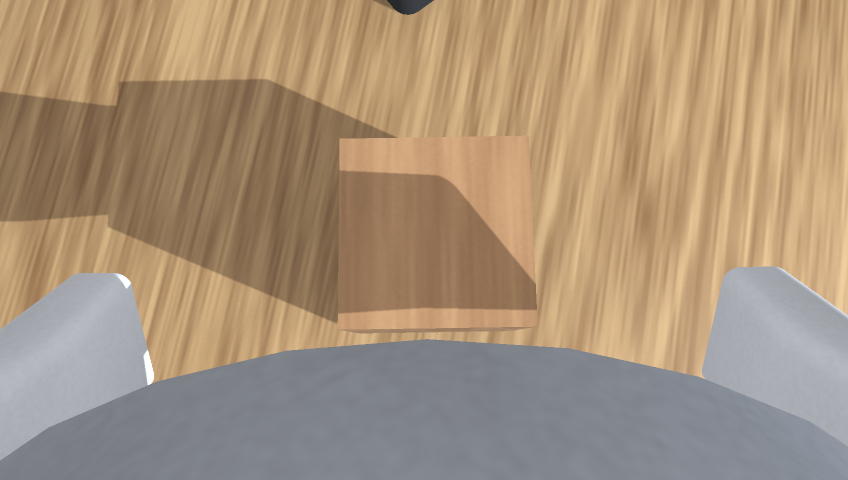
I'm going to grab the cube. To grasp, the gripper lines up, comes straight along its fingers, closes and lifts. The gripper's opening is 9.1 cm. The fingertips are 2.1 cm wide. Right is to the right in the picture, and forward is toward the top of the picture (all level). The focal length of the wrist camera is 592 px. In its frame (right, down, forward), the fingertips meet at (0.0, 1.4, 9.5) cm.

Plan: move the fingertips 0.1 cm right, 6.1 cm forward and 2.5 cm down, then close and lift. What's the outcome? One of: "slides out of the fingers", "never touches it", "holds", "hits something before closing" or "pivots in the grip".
never touches it

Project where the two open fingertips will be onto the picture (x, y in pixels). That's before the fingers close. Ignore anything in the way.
(223, 55) and (637, 51)

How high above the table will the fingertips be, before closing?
3.8 cm
